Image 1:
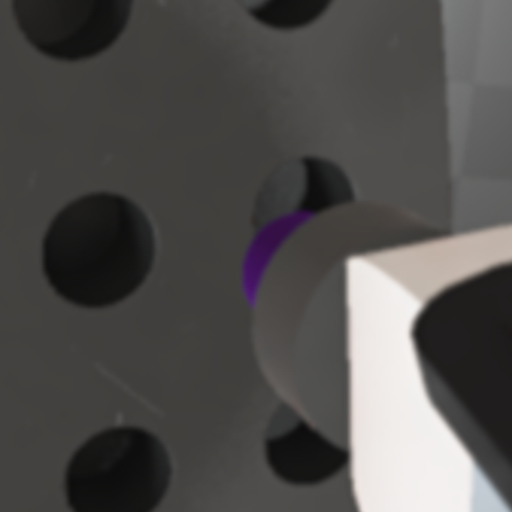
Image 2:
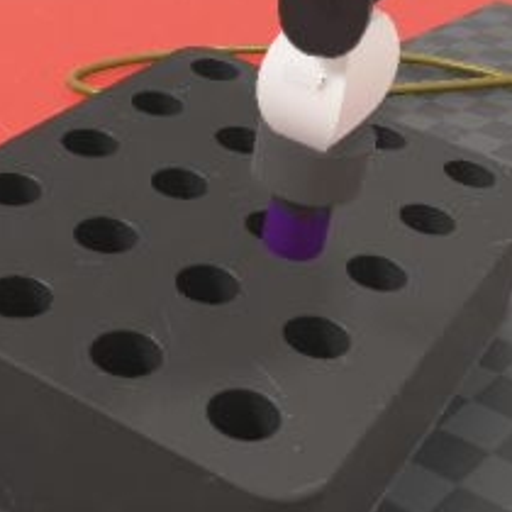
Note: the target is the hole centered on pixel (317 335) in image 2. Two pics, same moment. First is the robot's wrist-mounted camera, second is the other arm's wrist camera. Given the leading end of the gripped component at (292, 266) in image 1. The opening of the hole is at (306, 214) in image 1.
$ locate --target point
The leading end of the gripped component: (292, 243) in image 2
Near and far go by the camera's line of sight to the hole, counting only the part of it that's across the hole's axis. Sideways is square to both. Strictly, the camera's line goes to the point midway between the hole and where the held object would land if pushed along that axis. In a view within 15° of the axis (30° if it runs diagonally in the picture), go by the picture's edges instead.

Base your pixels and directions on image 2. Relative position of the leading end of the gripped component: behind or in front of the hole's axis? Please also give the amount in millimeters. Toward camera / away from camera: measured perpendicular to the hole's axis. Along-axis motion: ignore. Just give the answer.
behind, 4 mm

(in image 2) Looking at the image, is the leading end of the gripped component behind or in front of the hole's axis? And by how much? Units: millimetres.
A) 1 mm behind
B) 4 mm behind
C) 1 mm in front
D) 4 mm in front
B

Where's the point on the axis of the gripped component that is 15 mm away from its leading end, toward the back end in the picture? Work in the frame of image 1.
(348, 306)

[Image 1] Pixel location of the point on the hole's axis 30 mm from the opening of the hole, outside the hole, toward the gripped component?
(416, 280)

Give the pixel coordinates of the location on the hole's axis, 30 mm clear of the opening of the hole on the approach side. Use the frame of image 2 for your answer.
(346, 218)

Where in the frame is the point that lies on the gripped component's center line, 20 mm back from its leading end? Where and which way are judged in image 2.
(310, 159)

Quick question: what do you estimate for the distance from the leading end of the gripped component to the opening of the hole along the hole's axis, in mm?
19 mm

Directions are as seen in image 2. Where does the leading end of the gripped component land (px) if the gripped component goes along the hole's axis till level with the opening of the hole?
(277, 315)

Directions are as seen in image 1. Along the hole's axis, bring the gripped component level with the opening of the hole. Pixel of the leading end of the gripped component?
(233, 225)

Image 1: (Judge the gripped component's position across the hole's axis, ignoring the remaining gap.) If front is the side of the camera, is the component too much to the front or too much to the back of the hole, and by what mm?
Too much to the front, 8 mm.

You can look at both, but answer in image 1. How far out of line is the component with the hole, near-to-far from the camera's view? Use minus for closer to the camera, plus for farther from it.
-8 mm
